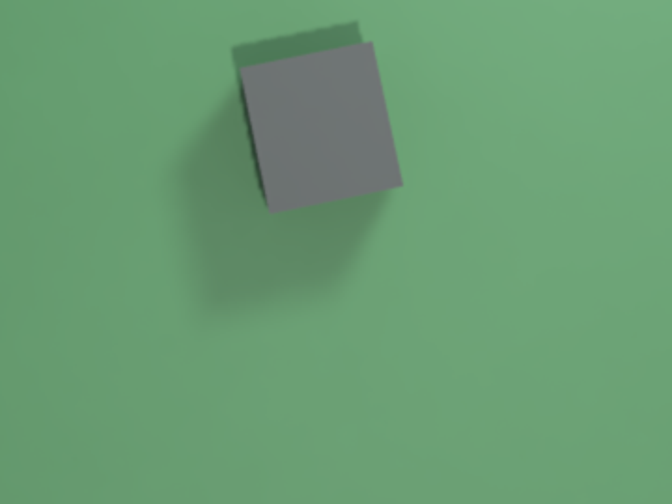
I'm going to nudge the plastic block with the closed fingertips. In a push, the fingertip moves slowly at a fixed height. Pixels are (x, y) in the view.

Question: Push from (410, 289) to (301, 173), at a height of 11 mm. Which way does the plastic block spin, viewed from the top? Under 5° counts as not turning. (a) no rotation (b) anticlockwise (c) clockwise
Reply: c
